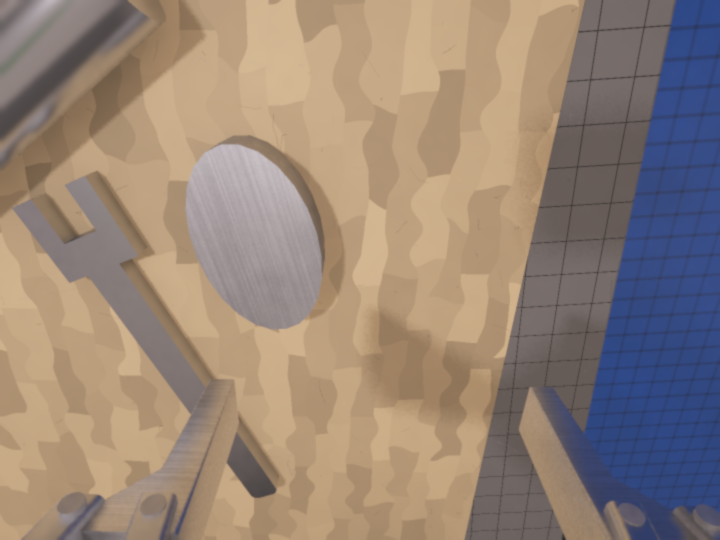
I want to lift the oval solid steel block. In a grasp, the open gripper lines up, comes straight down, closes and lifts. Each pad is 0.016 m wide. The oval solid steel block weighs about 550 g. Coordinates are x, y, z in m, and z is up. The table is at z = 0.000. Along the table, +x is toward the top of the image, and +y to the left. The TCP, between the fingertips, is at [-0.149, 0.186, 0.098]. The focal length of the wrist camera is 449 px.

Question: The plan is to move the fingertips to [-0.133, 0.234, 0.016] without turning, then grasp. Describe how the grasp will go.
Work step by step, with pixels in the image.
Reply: Open fingertips: [162, 237] and [351, 243]
Their height above the table: 0.016 m
Way in: clear.
The fingers overlap it by 0.004 m from their tips.
Width at the pads: 0.054 m
Once gripped, the pads press on it head-on.
Weight: about 550 g
Center of mass: [260, 236], 0.001 m horizontally from the middle of where it's gripped
The pads can hold that.
Answer: It's held firmly, and lifts cleanly.

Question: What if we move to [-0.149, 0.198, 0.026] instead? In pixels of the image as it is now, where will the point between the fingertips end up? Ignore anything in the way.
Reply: [342, 285]

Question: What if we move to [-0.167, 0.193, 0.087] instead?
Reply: [355, 423]

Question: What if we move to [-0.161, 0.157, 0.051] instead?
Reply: [449, 341]

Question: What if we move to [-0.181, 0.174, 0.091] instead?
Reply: [414, 466]
